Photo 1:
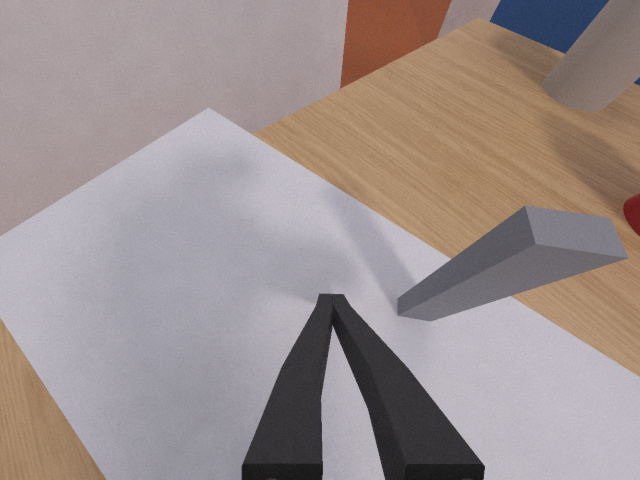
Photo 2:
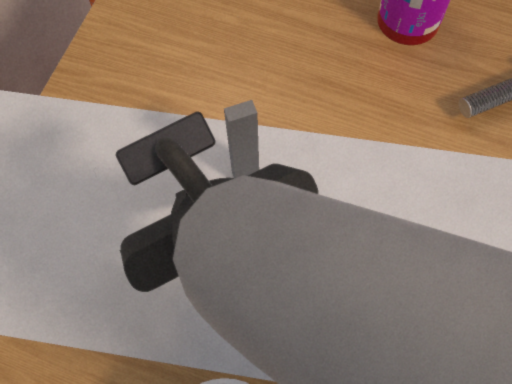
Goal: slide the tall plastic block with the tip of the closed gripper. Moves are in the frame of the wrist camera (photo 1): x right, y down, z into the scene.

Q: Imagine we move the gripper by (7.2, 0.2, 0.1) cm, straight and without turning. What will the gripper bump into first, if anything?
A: The tall plastic block

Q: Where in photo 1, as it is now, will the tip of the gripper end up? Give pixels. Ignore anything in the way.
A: (443, 306)

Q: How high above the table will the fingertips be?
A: 1.3 cm

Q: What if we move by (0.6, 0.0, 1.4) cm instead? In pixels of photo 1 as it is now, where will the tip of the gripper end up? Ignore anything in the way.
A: (339, 298)

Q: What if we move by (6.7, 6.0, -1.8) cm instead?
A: (451, 418)

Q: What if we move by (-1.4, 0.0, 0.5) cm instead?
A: (309, 301)

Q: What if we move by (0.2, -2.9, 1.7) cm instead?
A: (333, 255)
